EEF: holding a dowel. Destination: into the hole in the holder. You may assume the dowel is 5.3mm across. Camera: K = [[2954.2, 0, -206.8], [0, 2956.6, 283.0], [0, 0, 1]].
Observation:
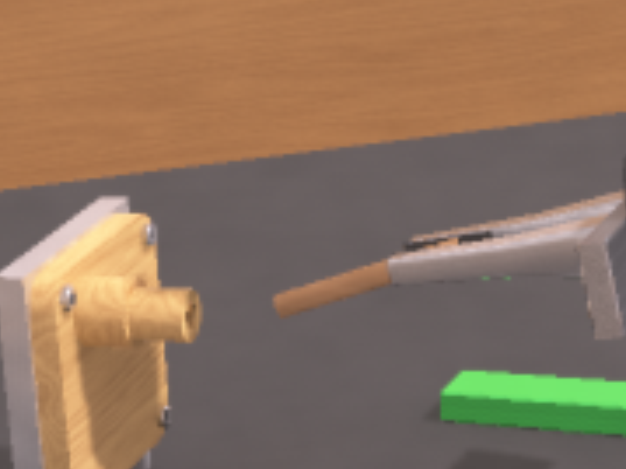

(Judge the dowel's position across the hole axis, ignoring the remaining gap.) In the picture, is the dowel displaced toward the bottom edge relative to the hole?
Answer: No
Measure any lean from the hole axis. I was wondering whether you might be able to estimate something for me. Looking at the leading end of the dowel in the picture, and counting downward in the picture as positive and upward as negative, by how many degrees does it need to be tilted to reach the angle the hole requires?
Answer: -20°
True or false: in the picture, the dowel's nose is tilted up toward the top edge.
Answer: False
